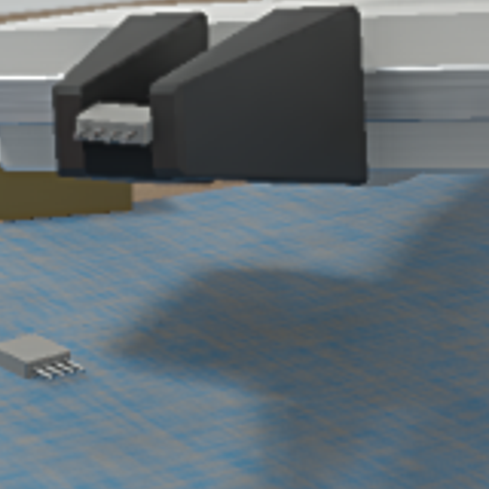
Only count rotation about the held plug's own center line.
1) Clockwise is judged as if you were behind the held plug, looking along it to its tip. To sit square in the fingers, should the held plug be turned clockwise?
yes
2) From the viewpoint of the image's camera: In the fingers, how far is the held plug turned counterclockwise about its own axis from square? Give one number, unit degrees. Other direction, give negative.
-7
